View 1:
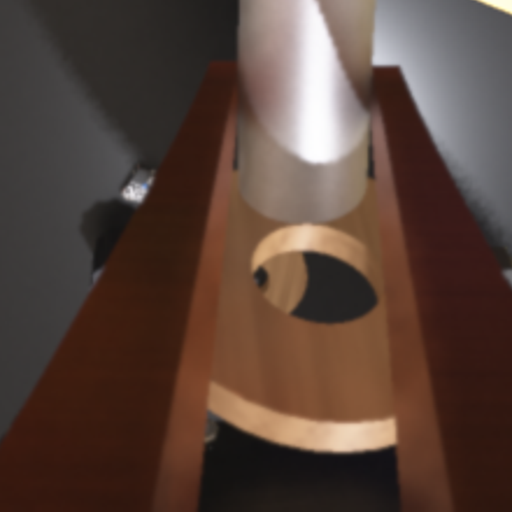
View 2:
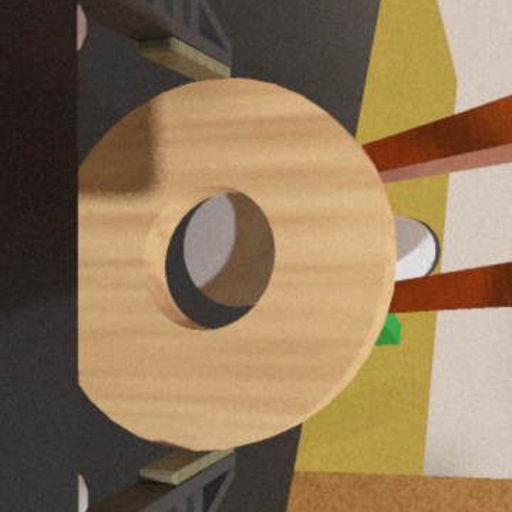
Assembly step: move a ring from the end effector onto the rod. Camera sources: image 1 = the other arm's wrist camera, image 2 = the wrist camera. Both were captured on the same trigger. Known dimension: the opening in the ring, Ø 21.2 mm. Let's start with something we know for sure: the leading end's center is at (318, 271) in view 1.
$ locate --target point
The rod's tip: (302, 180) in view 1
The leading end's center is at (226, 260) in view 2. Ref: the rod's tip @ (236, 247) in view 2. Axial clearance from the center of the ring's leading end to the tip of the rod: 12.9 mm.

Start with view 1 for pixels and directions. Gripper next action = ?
Tilt the ring's rear end 7 degrees right, pivoting on its leading end. Shift the ring 3 mm left and 5 mm to the far side. Then push it straight on.
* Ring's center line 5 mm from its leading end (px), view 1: (313, 297)
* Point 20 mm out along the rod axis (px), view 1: (299, 283)
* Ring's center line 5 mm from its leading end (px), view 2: (207, 256)
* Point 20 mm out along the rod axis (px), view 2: (164, 246)
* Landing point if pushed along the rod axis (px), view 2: (266, 259)
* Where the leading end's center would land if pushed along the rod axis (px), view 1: (321, 202)
